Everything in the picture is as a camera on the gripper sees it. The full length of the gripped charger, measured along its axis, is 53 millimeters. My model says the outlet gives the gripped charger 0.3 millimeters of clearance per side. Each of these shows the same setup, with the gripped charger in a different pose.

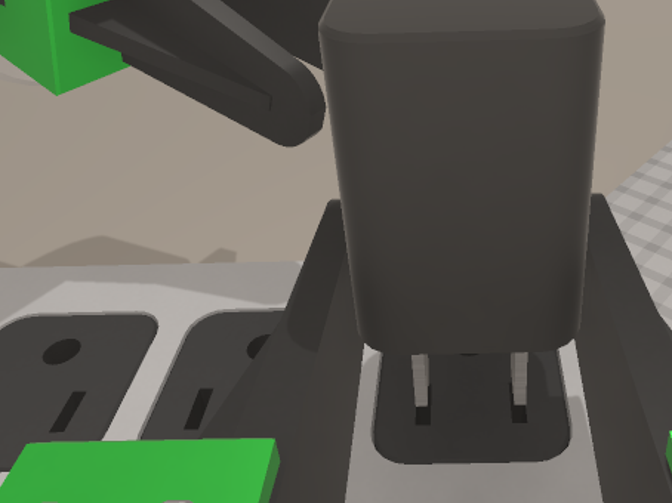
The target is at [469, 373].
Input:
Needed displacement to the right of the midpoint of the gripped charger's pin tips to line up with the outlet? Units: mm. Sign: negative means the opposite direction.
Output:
0.0
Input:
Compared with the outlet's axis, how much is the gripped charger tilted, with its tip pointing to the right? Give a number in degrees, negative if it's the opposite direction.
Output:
0
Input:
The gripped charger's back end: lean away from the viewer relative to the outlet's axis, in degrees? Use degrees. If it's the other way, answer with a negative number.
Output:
0
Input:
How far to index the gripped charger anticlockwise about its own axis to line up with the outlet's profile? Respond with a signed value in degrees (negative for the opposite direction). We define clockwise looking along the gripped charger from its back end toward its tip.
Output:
0
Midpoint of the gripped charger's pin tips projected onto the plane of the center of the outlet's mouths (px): [469, 373]
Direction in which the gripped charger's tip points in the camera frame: [0.03, 0.87, 0.50]

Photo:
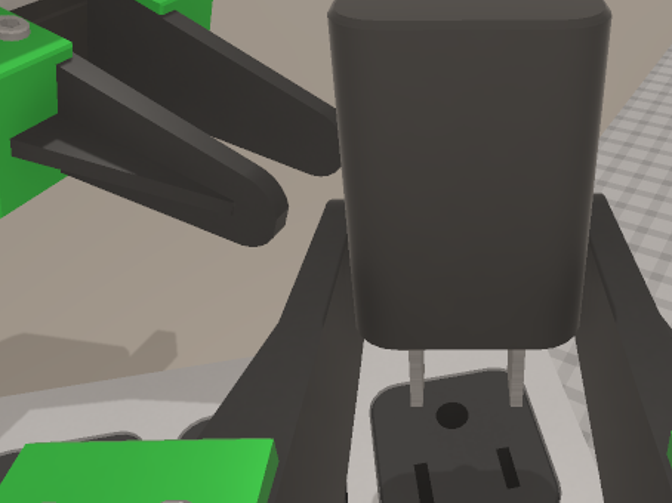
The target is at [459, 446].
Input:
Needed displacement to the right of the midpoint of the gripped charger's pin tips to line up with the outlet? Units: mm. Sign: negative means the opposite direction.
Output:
-1.3
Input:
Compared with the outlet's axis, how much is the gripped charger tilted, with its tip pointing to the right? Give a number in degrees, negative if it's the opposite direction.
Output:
-1
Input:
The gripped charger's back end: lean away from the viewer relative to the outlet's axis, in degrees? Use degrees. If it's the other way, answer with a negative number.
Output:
2
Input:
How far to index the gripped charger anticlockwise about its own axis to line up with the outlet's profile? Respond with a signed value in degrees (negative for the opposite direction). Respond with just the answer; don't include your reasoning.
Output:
11
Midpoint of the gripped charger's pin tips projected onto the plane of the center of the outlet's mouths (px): [468, 453]
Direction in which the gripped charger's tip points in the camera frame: [0.00, 0.88, 0.47]

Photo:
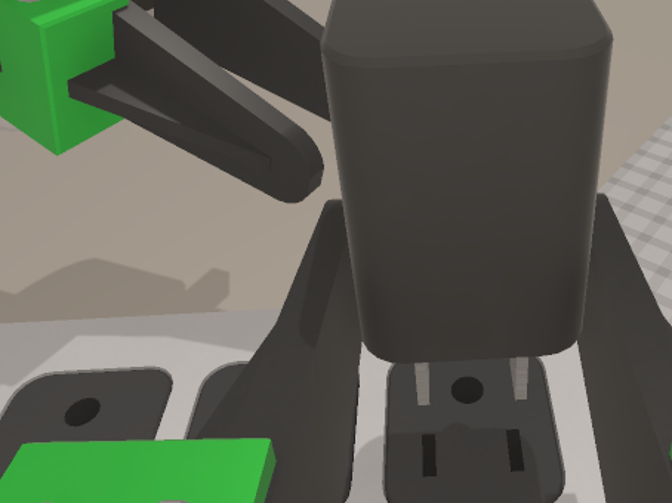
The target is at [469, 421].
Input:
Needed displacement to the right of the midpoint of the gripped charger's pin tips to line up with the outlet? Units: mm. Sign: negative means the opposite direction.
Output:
0.0
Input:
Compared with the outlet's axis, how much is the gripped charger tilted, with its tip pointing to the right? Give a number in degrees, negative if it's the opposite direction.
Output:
0
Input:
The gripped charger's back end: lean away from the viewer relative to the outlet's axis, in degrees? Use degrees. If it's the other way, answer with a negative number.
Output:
0
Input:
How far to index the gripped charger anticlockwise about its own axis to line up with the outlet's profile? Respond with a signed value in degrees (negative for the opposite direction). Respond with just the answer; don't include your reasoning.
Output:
0
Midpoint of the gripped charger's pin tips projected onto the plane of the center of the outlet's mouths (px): [469, 423]
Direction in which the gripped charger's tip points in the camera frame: [0.03, 0.84, 0.55]

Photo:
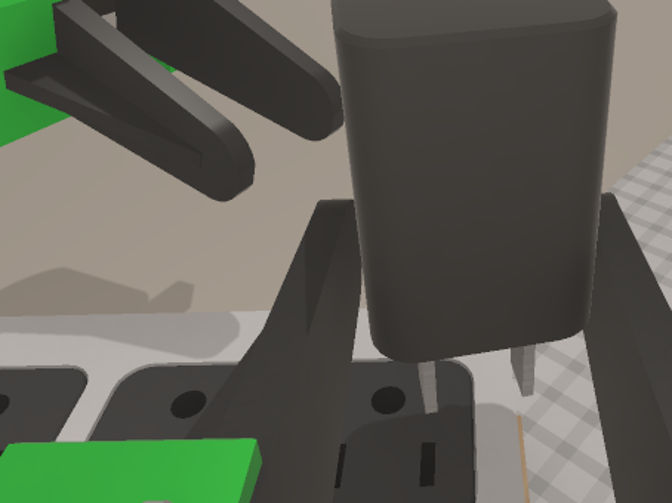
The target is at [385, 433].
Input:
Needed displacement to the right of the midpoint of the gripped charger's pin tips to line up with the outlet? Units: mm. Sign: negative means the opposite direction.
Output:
-12.4
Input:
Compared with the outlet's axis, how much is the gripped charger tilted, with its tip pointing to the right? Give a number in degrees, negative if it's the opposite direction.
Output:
0
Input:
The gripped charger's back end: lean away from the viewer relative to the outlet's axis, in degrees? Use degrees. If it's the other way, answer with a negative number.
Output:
0
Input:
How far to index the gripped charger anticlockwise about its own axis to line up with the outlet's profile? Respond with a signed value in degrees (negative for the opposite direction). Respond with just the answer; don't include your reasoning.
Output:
-10
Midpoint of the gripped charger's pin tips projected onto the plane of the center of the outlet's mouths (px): [469, 415]
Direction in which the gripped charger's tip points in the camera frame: [0.03, 0.87, 0.50]

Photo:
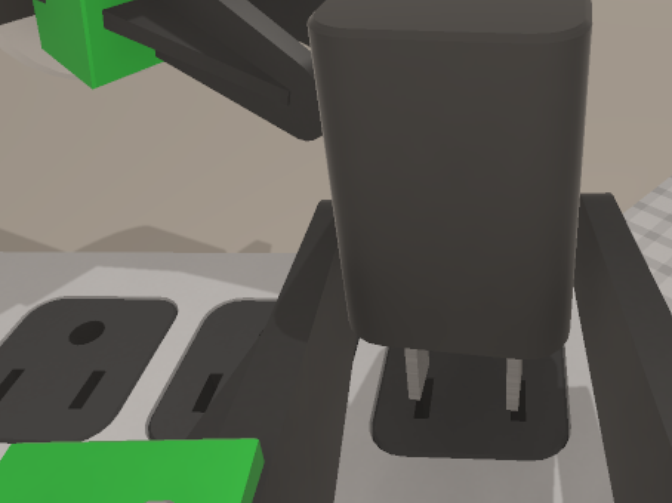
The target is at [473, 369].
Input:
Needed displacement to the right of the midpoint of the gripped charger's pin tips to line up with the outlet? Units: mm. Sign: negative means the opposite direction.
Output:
0.1
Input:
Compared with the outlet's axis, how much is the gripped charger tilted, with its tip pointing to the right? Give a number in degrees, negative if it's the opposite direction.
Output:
-2
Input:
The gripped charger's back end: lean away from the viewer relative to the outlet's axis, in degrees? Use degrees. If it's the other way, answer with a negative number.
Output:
0
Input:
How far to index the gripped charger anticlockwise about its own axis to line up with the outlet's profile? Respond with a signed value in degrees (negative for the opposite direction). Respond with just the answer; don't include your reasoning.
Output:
4
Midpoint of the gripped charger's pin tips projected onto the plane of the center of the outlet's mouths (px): [472, 370]
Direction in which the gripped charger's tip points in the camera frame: [0.03, 0.87, 0.50]

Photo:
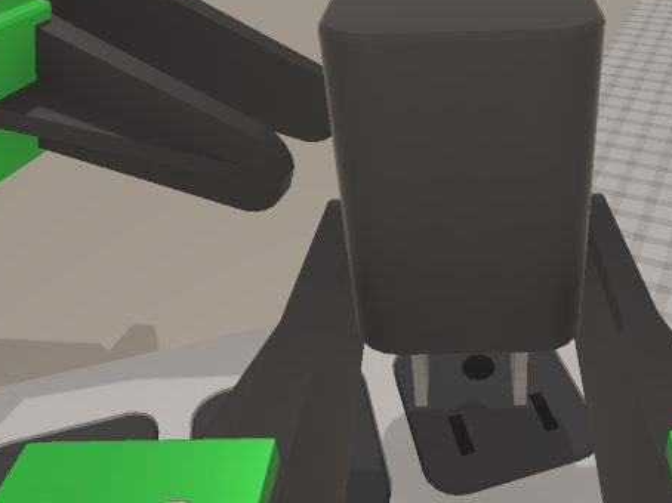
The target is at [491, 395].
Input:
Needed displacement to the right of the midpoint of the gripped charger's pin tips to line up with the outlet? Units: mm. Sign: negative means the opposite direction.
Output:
3.0
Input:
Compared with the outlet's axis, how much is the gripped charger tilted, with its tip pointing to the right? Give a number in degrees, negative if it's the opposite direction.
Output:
0
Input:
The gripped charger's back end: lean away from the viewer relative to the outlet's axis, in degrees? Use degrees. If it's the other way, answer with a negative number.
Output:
0
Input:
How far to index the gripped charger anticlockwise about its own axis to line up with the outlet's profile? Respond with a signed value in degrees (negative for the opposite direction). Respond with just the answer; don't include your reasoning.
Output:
17
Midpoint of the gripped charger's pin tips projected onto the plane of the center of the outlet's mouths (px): [470, 413]
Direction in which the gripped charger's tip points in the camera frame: [0.03, 0.87, 0.50]

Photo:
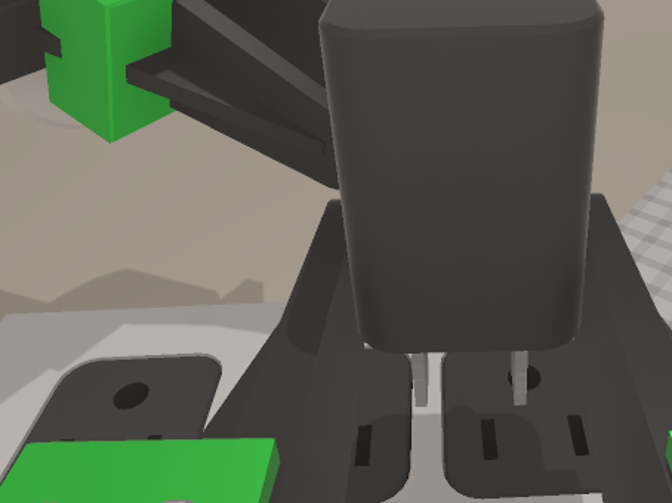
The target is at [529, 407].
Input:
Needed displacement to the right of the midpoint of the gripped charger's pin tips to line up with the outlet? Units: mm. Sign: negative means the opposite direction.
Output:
8.5
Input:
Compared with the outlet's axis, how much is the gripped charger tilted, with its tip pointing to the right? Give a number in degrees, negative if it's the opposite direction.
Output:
0
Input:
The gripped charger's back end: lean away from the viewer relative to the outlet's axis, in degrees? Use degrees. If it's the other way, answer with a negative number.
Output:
0
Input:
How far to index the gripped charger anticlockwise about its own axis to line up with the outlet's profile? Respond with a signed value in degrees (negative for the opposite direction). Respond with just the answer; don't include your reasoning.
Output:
2
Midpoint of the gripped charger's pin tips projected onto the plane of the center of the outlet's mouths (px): [471, 417]
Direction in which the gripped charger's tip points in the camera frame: [0.03, 0.87, 0.49]
